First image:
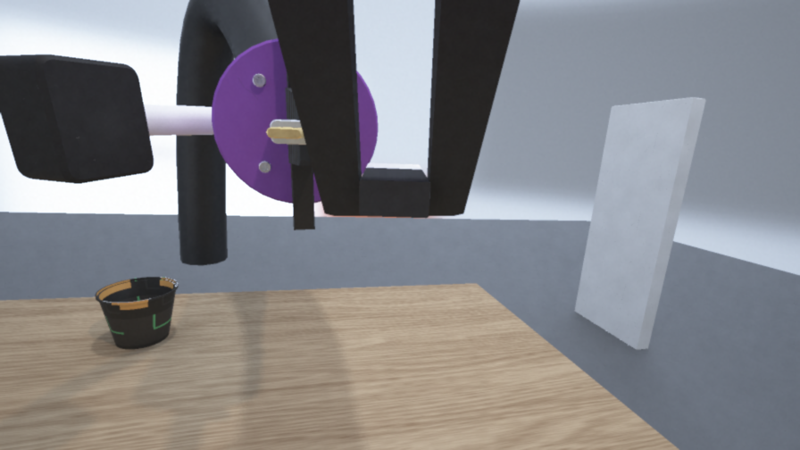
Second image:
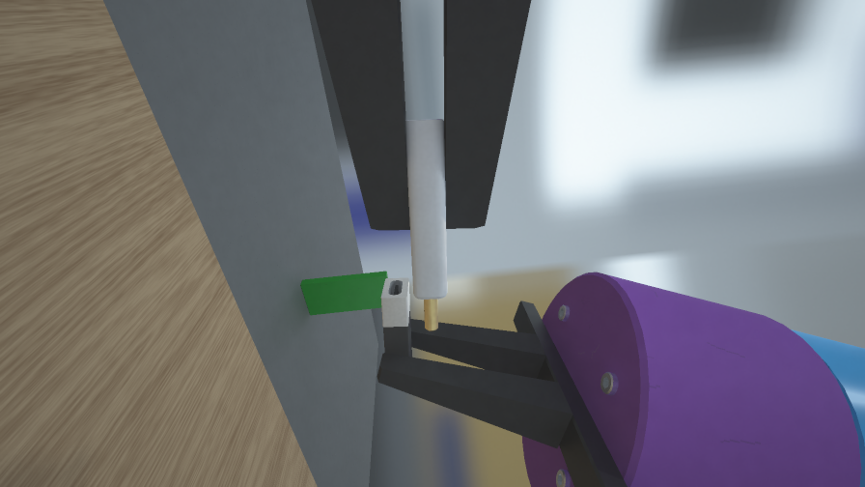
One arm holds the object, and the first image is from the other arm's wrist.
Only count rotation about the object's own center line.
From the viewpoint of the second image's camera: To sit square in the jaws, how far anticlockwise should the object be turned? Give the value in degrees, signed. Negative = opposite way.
0
